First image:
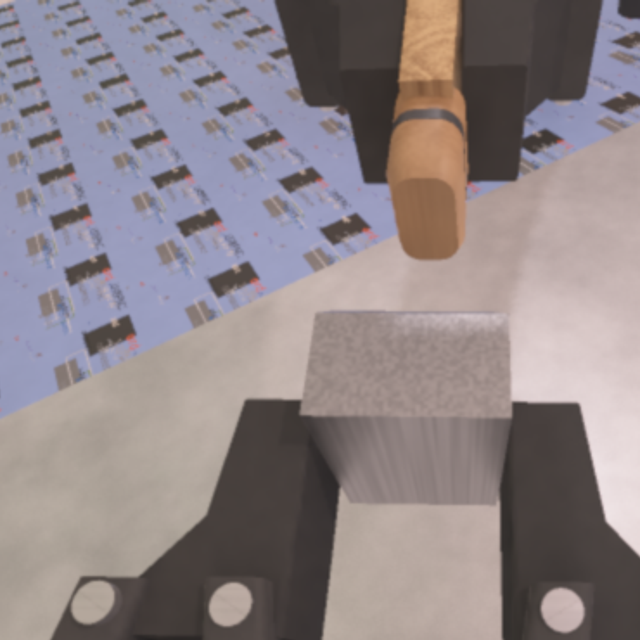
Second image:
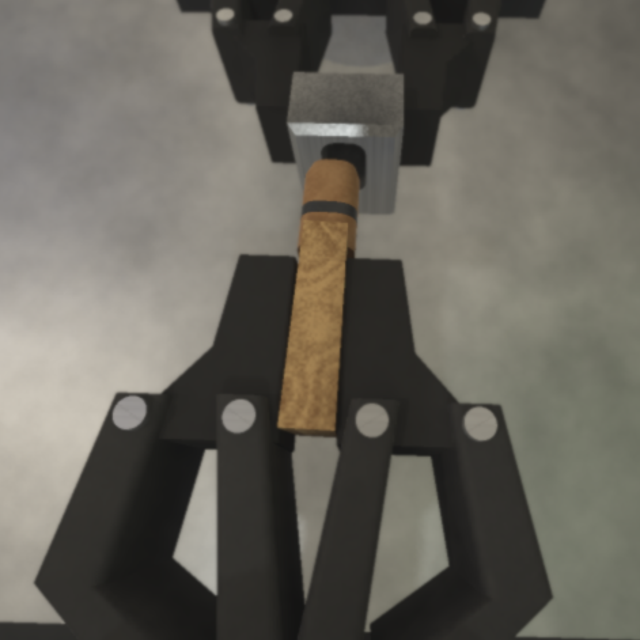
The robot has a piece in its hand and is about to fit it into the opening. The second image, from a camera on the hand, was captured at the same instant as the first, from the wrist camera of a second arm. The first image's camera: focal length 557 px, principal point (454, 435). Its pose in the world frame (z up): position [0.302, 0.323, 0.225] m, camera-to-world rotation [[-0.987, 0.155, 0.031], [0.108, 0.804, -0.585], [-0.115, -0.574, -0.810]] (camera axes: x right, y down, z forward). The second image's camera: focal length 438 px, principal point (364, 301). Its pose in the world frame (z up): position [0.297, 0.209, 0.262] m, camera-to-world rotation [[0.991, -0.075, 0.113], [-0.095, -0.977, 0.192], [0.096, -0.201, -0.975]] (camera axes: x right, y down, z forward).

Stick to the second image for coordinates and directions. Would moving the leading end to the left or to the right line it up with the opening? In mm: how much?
right, 2.0 mm
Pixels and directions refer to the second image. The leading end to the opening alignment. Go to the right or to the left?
right
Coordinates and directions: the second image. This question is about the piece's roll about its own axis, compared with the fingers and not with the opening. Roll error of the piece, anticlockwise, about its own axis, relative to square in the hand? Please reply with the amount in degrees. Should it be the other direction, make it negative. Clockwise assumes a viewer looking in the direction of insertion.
-1
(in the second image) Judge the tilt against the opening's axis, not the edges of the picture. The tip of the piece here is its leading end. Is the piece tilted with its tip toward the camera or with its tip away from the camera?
It's tilted 2° with its tip toward the camera.
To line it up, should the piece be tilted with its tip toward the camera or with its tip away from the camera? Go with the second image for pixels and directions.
Tilt it 2° with its tip away from the camera.
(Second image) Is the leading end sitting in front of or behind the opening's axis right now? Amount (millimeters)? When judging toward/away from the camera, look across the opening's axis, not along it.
in front, 13.0 mm
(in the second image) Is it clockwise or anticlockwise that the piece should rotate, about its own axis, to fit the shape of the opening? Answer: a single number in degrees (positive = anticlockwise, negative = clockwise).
3
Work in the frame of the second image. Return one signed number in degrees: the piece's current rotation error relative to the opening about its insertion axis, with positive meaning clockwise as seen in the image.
3
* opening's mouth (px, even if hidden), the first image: (423, 356)
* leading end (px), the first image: (426, 222)
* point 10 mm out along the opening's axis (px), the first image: (426, 303)
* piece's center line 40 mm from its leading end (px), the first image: (440, 61)
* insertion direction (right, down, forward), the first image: [-0.02, 0.91, -0.42]
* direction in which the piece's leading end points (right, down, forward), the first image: [-0.04, 0.89, -0.46]
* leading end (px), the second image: (334, 182)
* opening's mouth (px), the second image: (344, 168)
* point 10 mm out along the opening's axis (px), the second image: (342, 203)
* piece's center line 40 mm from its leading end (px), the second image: (317, 376)
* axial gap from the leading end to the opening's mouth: 14.2 mm
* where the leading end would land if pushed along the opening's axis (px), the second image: (338, 129)
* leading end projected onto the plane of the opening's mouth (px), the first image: (422, 301)
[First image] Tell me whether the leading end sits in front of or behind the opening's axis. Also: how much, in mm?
in front, 13.2 mm
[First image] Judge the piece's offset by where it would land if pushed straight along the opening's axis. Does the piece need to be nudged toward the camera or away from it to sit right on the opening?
Away from it
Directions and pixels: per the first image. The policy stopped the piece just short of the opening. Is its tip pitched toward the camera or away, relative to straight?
Its tip is pitched toward the camera.
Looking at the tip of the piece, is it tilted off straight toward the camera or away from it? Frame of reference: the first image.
Toward
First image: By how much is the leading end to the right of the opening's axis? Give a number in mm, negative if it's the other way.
-0.5
